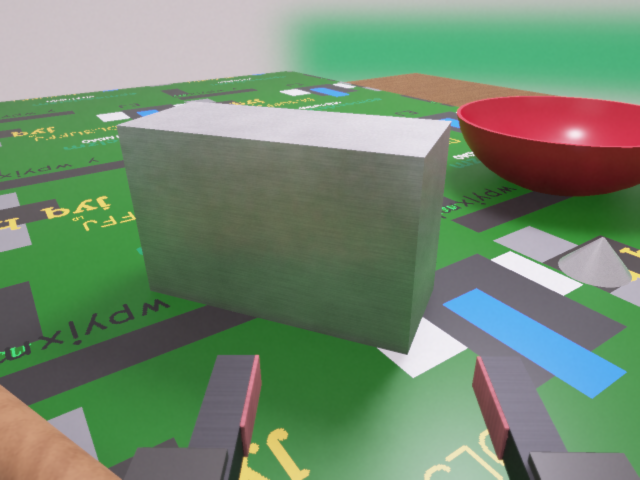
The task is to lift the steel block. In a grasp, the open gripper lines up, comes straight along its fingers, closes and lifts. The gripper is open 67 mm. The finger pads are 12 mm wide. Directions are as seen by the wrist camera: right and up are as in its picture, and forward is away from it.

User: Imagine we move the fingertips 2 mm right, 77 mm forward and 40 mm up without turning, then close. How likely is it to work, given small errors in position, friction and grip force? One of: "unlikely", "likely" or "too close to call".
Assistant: unlikely

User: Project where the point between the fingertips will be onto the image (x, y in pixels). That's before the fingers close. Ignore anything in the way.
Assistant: (356, 241)

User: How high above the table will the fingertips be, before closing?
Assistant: 50 mm

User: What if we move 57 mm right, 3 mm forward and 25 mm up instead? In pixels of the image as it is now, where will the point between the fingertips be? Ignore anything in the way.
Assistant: (544, 288)

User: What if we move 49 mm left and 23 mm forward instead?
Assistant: (224, 352)

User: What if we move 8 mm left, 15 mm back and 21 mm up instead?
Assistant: (344, 308)

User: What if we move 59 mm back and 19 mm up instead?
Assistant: (396, 355)

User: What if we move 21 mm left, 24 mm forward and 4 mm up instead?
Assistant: (302, 341)

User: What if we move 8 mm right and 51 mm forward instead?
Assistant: (373, 337)

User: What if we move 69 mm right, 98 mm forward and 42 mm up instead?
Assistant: (482, 238)

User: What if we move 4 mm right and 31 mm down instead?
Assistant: (380, 468)
